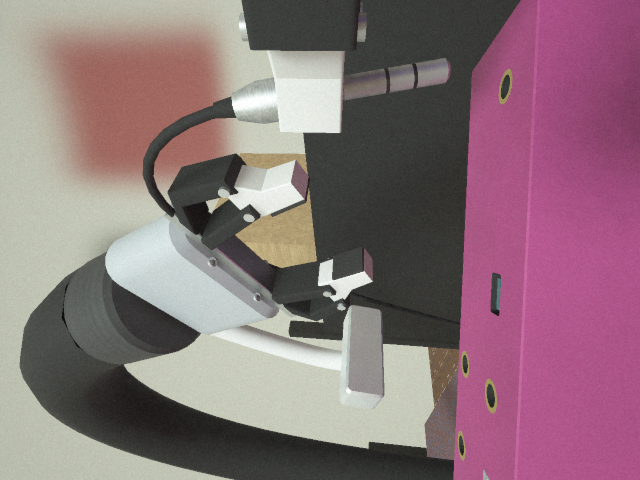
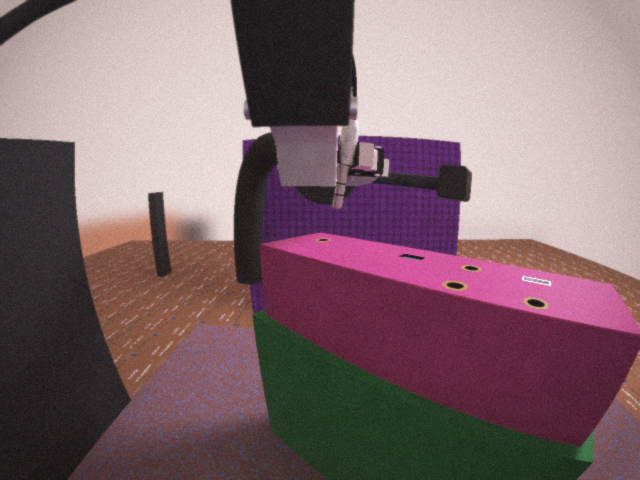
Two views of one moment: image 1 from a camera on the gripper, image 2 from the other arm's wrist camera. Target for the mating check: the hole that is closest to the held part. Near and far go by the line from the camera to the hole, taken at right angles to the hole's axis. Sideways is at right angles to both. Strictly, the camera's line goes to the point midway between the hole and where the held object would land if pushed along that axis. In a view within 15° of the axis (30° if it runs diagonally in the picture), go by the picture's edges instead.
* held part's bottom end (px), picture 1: (447, 70)
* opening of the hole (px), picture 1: (505, 87)
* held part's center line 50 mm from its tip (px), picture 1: (269, 101)
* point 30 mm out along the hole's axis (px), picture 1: (404, 88)
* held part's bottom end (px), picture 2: (336, 208)
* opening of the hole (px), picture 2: (323, 240)
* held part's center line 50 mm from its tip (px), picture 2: (349, 134)
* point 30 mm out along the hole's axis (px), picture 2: (322, 193)
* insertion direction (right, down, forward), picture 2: [0.01, 0.98, 0.20]
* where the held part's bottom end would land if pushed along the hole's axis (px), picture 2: (336, 237)
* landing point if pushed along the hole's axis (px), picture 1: (524, 68)
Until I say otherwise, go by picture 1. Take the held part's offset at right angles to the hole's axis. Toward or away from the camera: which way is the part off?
Toward the camera
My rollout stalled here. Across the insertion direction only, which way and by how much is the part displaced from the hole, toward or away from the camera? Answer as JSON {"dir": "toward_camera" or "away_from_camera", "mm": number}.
{"dir": "toward_camera", "mm": 12}
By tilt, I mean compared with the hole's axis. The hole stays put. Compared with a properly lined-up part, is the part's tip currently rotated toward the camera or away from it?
The tip is rotated 7.7° away from the camera.
